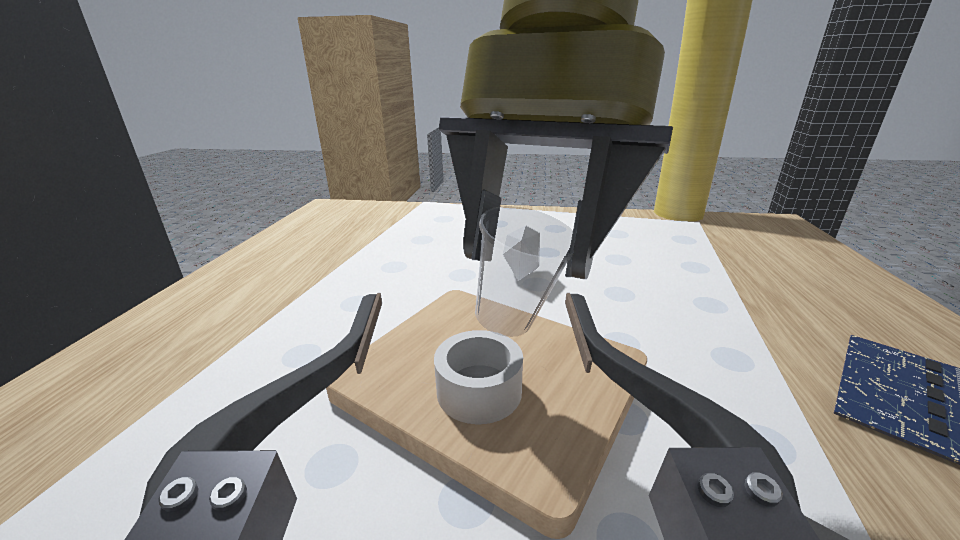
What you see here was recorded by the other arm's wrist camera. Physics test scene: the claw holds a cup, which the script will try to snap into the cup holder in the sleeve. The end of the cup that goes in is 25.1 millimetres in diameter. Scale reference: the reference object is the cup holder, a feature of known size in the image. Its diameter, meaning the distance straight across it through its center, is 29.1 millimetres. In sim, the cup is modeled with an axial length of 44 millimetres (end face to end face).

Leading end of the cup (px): (503, 316)
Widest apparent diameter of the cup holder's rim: 64 px
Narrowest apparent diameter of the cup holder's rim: 41 px
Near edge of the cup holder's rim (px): (477, 378)
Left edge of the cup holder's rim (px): (446, 356)
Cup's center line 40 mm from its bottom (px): (527, 238)
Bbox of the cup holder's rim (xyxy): [446, 337, 510, 378]
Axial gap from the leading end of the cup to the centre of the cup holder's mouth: 20 mm
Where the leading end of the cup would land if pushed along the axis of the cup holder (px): (502, 353)
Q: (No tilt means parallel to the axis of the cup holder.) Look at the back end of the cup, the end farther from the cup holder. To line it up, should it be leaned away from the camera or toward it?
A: Away
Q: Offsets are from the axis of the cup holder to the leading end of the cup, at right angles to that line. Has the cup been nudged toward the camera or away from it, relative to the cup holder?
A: Away from it
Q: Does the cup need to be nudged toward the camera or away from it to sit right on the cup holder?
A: Toward it
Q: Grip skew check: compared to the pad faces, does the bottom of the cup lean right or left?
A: Left
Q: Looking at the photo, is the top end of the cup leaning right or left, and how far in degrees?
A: Right, 13°
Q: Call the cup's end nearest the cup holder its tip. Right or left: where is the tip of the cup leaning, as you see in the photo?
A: left
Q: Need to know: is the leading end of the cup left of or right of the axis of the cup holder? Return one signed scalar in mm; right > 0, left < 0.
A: 11
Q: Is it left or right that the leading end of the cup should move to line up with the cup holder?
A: Left
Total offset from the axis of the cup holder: 11 mm
